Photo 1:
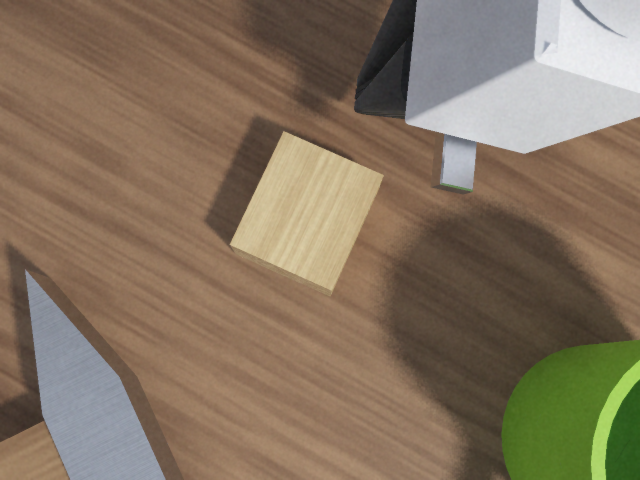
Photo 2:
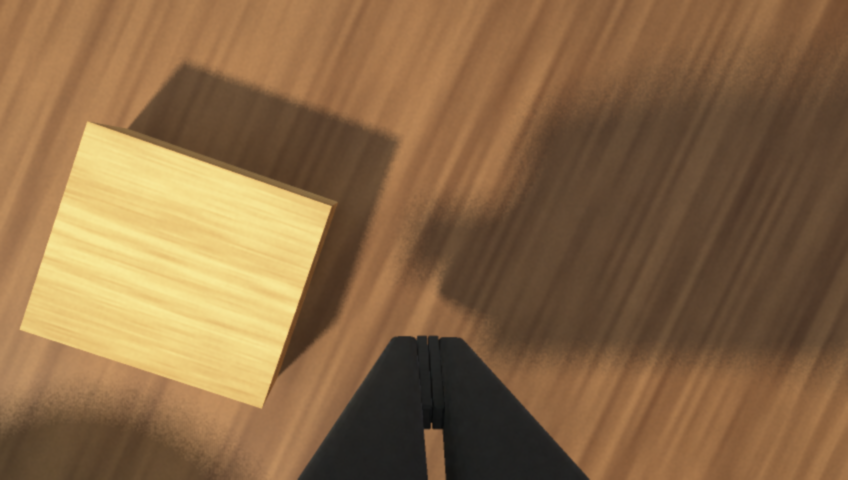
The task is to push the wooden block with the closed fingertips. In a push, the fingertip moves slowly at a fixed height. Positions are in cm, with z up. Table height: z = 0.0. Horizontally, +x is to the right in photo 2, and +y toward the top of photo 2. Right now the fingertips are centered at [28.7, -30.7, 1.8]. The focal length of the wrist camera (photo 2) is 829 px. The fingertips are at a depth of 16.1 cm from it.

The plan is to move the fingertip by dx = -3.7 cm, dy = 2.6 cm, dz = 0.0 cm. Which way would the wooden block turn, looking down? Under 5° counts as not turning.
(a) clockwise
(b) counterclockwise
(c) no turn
b

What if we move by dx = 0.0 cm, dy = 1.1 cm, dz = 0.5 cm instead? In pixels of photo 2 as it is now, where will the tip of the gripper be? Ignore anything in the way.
[428, 293]

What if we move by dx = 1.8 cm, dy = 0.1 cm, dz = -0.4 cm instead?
[515, 334]
